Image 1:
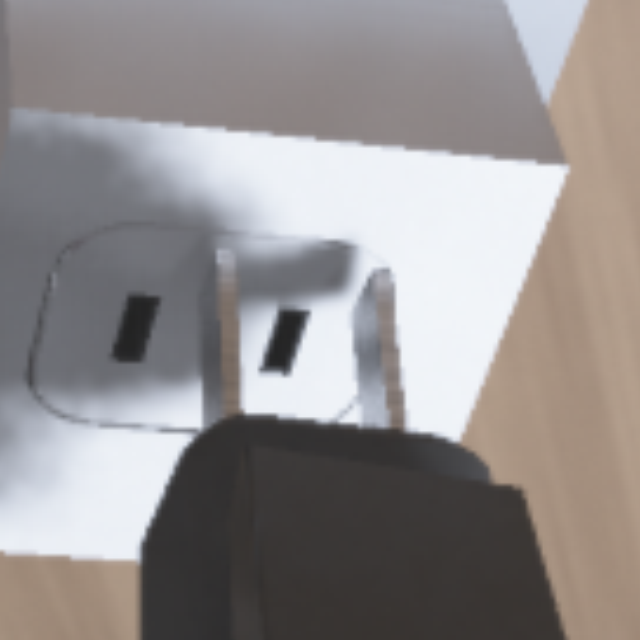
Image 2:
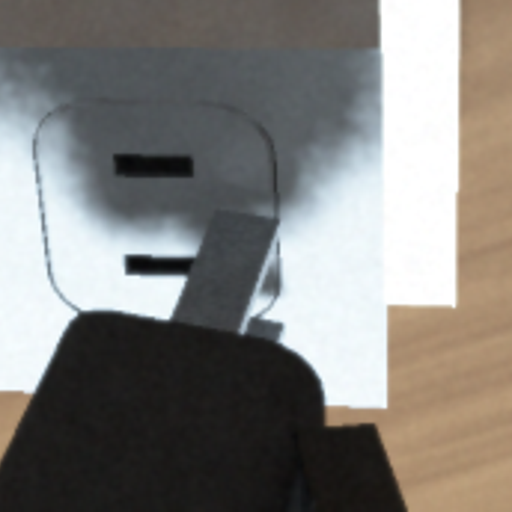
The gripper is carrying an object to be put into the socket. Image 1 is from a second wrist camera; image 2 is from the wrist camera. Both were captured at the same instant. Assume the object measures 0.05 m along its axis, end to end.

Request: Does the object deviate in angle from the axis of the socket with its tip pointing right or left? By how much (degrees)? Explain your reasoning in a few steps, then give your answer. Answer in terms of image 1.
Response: Tip at (293, 278)
10 mm back along its center line: (301, 387)
If it were straight, that would be at (313, 371)
The difference has a component of 14.2 px left
At about 13.08 px/mm, that's 14.2 / 13.08 = 1.1 mm
Its tail end leans asin(1.1 / 10) = 6° that way, so its tip points right
Answer: right, 6 deg

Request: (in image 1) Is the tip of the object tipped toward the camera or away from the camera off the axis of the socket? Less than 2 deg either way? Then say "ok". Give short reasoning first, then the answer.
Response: If it were straight, the object would be seen about 45° from end-on
It's seen about 55° from end-on
Its tail end leans 55 - 45 = 10° away from the camera, so its tip points toward the camera
Answer: toward

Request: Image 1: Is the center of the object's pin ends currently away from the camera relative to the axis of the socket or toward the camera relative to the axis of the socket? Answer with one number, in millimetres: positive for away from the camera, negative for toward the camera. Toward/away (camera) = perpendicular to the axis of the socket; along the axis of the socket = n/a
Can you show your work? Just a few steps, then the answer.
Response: Image 1: tip at (293, 278), socket at (210, 335)
Image 2: tip at (251, 269), socket at (157, 216)
Let g be the gap along the axis, d the offset away from image 1's camera, and s the offset to the right in image 1
s ≈ 7.5 mm
In image 1 it looks -3.4 mm out along the axis: 0.72 g + 0.7 d - 0.02 s = -3.4
In image 2 it looks 9.5 mm across the axis (right is positive): -0.87 d + 0.5 s = 9.5
Solving: g = 1.9 mm, d = -6.6 mm
Answer: -6.6

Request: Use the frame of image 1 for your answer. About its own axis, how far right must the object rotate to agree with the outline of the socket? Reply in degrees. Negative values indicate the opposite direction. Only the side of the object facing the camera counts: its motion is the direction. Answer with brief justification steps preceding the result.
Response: Across its tip, its midline runs from (207, 267) to (378, 289)
Matched to the socket, that would run from (207, 267) to (378, 289)
So it's rolled about 0°
Answer: 0
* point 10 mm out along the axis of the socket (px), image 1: (225, 427)
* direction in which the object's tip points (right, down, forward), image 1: [0.00, -0.69, 0.72]
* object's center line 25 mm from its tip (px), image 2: (180, 457)
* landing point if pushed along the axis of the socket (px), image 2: (252, 255)
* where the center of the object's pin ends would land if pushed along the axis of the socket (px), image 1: (289, 261)
